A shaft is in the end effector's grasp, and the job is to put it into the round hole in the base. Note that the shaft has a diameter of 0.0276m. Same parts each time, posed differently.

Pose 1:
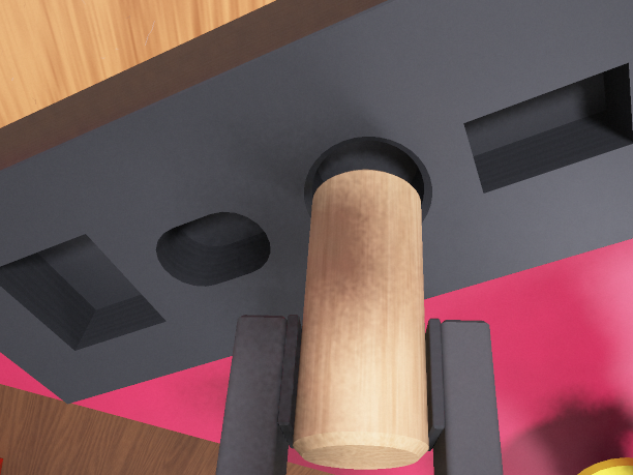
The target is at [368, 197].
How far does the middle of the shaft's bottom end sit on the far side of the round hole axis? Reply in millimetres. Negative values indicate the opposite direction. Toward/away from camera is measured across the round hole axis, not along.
-2.6

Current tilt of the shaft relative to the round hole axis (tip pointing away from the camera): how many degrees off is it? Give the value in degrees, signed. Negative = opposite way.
-20

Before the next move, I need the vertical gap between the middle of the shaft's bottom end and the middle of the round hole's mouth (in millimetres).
5.9

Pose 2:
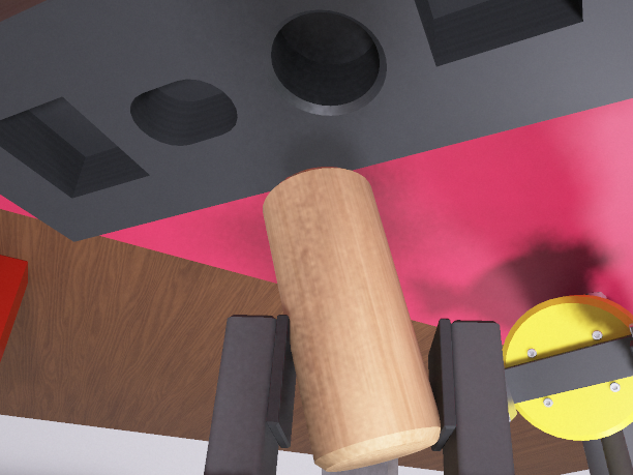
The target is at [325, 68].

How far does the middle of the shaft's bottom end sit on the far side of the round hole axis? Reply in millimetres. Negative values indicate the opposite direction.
+4.0

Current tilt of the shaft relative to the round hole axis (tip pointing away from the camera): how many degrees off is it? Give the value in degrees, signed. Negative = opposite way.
-3

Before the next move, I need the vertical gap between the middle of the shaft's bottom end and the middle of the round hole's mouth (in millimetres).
41.8

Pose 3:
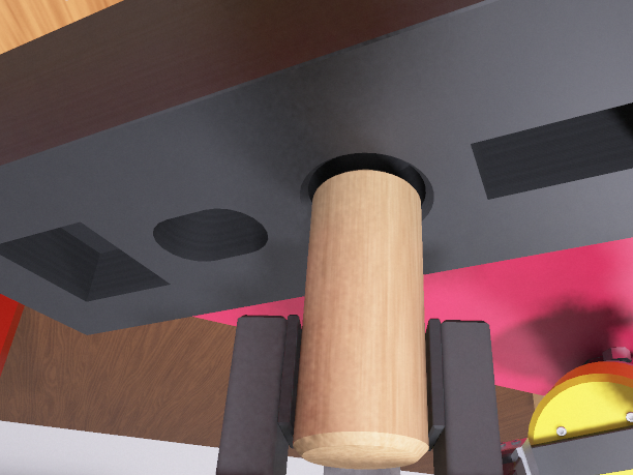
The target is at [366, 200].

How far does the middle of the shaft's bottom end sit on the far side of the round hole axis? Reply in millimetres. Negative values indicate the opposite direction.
0.0

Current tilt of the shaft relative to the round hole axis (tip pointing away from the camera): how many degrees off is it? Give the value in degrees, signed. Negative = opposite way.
0

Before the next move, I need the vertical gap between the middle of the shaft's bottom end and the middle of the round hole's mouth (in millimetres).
0.1

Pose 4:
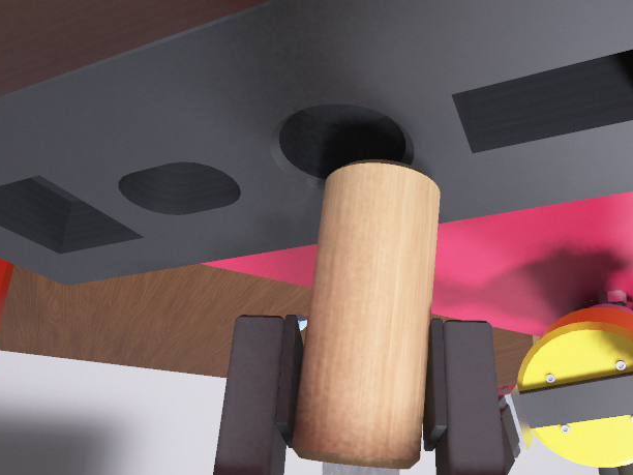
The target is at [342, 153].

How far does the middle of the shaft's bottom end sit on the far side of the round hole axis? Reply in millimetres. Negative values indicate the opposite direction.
+3.2

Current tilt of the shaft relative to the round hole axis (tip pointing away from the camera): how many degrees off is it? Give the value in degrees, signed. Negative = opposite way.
-6

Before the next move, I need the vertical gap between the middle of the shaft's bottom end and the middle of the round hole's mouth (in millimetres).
6.0

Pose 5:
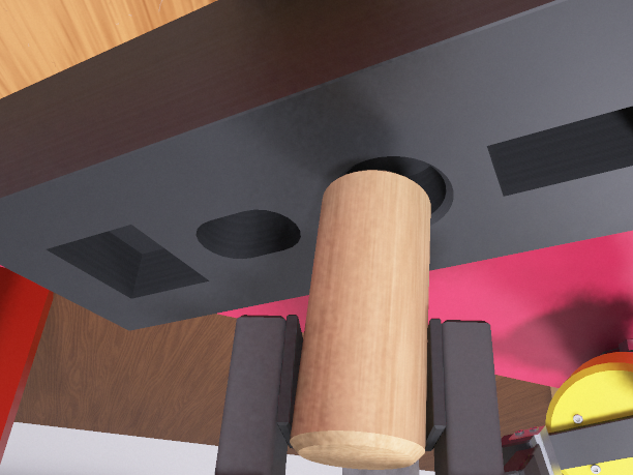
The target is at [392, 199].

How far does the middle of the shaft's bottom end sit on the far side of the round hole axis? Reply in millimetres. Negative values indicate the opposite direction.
-10.3

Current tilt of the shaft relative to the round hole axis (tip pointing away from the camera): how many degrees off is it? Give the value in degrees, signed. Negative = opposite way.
0

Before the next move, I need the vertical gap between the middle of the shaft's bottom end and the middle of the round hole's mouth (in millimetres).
8.7

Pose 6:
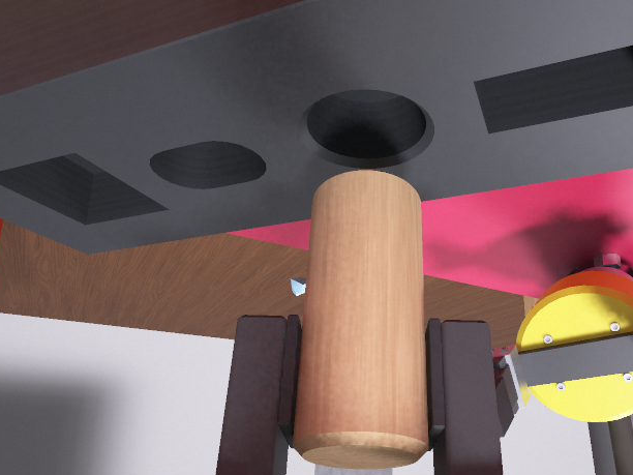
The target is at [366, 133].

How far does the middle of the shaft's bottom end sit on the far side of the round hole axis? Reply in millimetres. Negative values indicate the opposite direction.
+5.9

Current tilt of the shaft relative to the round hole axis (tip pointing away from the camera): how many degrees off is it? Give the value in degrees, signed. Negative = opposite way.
+12

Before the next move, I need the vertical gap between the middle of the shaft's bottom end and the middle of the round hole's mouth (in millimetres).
15.6

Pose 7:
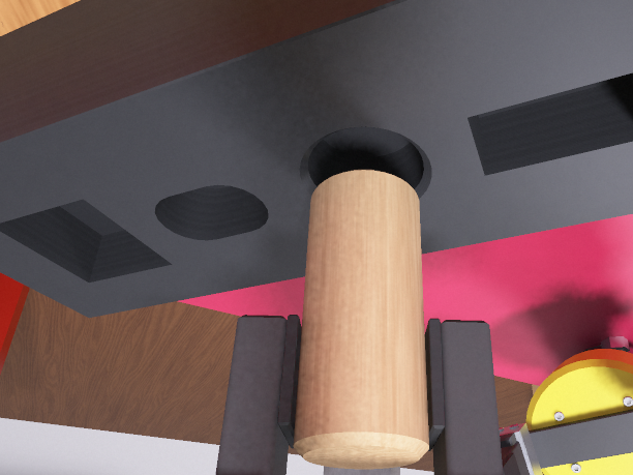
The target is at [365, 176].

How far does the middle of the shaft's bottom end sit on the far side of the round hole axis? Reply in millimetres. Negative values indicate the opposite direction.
+0.9

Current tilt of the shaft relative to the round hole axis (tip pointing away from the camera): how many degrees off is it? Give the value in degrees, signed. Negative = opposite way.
0

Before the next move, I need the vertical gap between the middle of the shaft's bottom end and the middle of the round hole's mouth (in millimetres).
7.1

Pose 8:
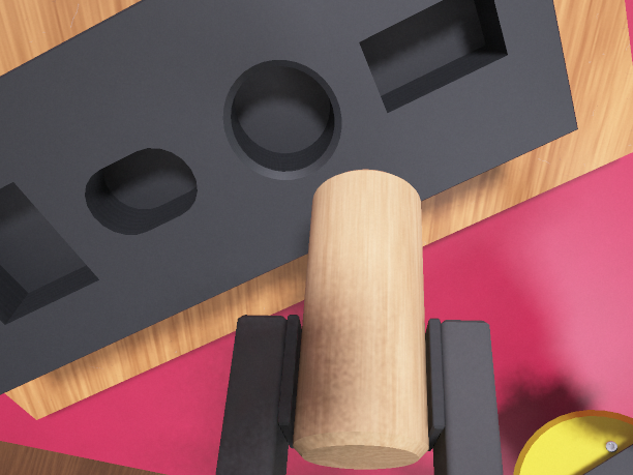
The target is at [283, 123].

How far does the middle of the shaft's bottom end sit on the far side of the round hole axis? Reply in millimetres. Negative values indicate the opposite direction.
+14.0

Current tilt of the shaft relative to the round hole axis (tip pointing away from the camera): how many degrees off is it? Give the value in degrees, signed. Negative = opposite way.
-28

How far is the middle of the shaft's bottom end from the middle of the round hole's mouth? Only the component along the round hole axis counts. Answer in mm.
Hard to tell from nearly end-on: probably 25 to 43 mm. A side view would help.
